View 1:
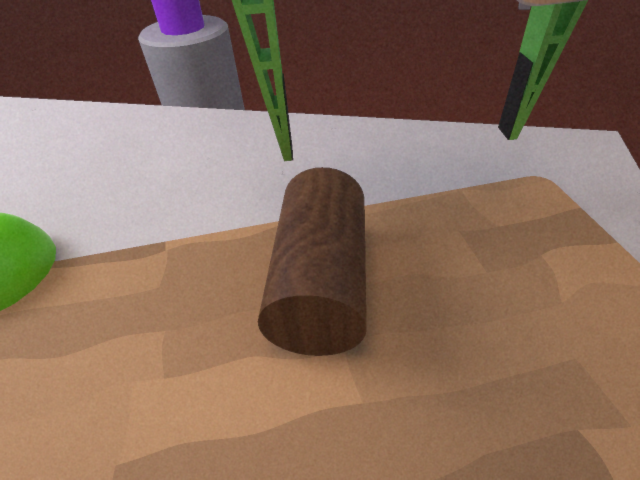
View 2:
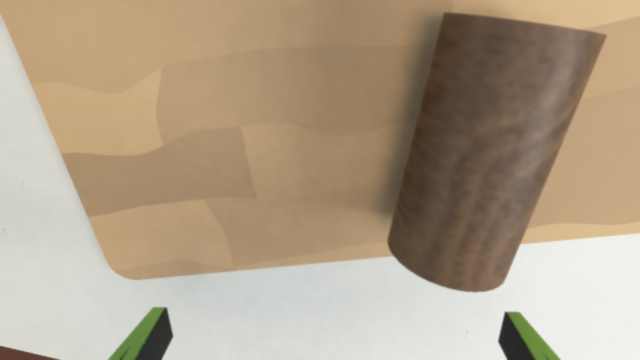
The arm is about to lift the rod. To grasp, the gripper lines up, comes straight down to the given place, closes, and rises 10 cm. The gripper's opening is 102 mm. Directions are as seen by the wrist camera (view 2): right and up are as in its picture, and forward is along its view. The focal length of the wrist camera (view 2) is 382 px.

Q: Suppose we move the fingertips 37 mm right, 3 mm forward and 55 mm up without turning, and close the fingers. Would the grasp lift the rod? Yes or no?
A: Yes

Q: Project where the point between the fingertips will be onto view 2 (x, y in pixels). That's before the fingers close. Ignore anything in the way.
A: (449, 146)

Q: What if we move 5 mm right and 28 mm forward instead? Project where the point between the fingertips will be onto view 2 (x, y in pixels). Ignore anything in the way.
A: (344, 296)

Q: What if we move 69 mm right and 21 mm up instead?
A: (556, 255)

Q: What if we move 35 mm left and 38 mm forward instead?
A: (244, 289)
